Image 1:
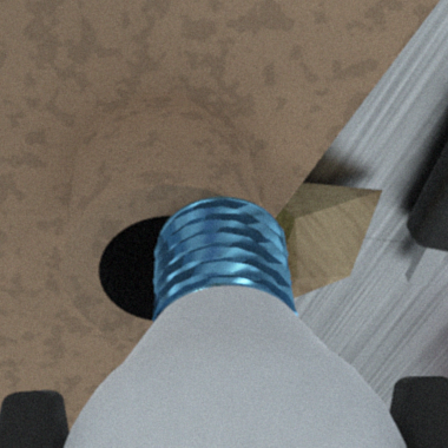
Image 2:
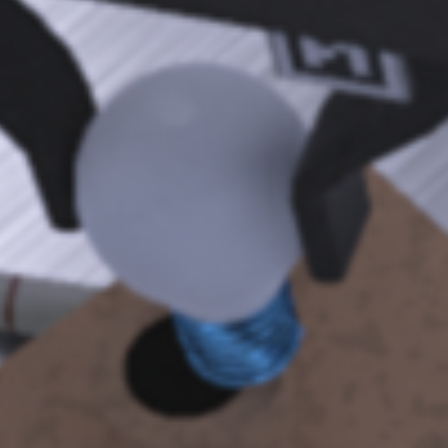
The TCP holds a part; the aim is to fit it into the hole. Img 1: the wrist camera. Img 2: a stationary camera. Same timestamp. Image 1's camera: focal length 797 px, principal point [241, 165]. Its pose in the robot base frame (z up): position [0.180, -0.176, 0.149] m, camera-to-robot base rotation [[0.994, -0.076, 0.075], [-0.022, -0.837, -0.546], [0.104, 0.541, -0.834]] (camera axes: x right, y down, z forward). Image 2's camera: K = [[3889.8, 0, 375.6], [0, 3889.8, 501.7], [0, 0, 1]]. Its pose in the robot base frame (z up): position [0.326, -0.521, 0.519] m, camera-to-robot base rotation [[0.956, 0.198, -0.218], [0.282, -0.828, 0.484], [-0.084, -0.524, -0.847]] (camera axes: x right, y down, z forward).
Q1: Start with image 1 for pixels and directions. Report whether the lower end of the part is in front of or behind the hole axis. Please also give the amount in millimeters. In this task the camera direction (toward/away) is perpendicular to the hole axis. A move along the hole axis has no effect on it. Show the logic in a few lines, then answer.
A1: Image 1: leading end at [220, 244], hole at [168, 271]
Image 2: leading end at [244, 339], hole at [187, 364]
Let g be the gap along the axis, d the offset away from image 1's camera, and s the offset to the right in image 1
s ≈ 7.1 mm
In image 1 it looks -3.0 mm out along the axis: 0.65 g + 0.76 d - 0.04 s = -3.0
In image 2 it looks 1.6 mm out along the axis: 0.57 g - 0.73 d - 0.38 s = 1.6
Solving: g = 1.4 mm, d = -4.8 mm
Final answer: in front, 4.8 mm

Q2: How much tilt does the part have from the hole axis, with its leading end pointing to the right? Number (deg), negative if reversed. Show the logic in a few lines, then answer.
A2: Leading end at [220, 244]
20 mm back along its center line: [227, 362]
If it were straight, that would be at [235, 359]
The difference has a component of 8.8 px to the left
At about 9.19 px/mm, that's 8.8 / 9.19 = 1.0 mm
Its rear end leans asin(1.0 / 20) = 3° that way, so its leading end points to the right
Final answer: 3

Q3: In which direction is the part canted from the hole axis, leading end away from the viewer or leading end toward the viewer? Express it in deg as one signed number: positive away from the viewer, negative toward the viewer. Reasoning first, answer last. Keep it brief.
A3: Leading end at [220, 244]
20 mm back along its center line: [227, 362]
If it were straight, that would be at [235, 359]
The difference has a component of 2.0 px away from the viewer
At about 6.46 px/mm, that's 2.0 / 6.46 = 0.3 mm
Its rear end leans asin(0.3 / 20) = 1° that way, so its leading end points toward the viewer
Final answer: -1

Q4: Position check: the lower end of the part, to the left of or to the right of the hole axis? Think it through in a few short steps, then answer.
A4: Leading end at [220, 244], hole at [168, 271]
Gap along the axis ≈ 1.5 mm
Pushed straight in, it lands at [219, 237]
Its miss has a component of 53.9 px to the right
Scale that way ≈ 7.56 px/mm
Offset = 53.9 / 7.56 = 7.1 mm
Final answer: right
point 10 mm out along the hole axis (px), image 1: [170, 323]
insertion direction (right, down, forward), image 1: [-0.10, -0.54, 0.83]
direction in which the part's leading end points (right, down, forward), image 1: [-0.06, -0.56, 0.83]
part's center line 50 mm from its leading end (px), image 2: [181, 126]
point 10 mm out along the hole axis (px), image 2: [178, 324]
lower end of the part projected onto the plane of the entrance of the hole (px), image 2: [245, 345]

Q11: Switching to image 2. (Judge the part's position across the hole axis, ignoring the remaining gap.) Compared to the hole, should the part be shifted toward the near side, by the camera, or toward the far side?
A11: Toward the near side, 1.1 mm.
